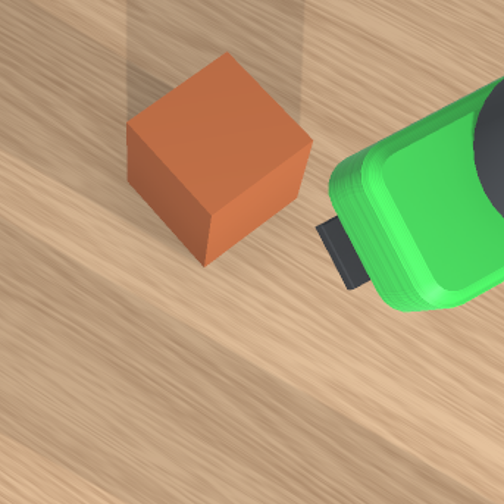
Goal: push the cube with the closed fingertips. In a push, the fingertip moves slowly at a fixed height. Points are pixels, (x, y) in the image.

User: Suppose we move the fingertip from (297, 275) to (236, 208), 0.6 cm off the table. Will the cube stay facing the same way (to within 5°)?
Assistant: Yes.
